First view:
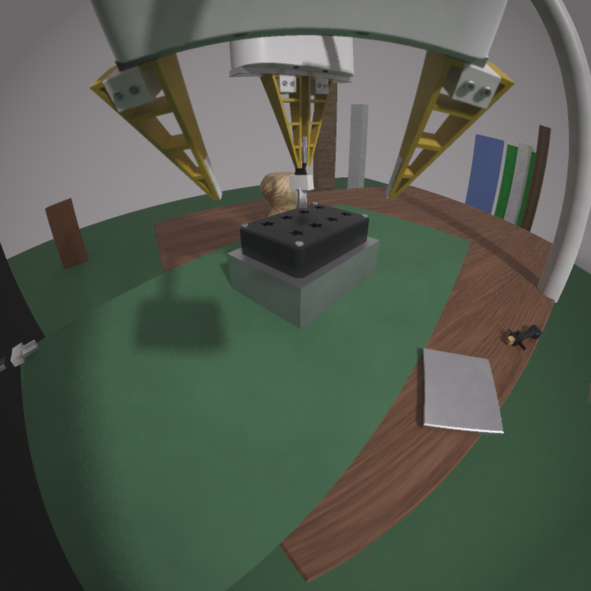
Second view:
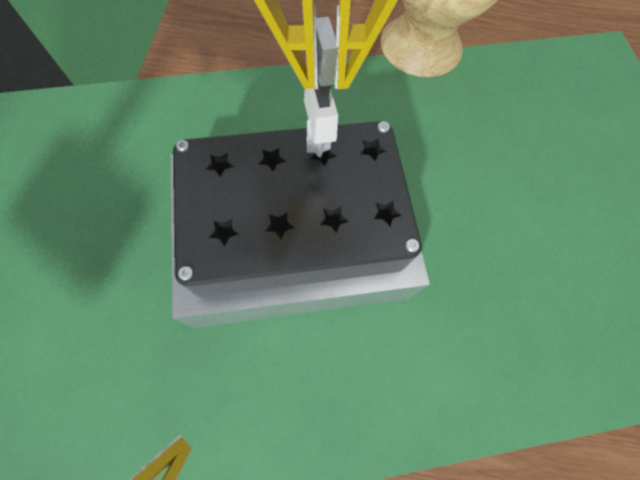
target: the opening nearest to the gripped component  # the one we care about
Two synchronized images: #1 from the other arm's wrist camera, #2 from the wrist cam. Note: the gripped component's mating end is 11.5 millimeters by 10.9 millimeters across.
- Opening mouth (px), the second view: [322, 153]
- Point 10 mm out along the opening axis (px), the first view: [304, 202]
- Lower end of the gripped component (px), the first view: [302, 207]
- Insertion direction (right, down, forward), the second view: [-0.04, 0.34, 0.94]
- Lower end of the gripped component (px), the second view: [317, 147]
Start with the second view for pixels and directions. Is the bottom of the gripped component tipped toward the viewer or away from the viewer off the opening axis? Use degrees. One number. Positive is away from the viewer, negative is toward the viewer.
-4
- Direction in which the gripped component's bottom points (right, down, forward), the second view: [-0.04, 0.41, 0.91]
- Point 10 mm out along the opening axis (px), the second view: [324, 142]
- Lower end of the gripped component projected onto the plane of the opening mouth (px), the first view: [302, 212]
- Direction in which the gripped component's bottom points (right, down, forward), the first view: [0.05, 0.85, 0.52]
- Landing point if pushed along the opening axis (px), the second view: [317, 154]
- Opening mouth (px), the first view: [304, 212]
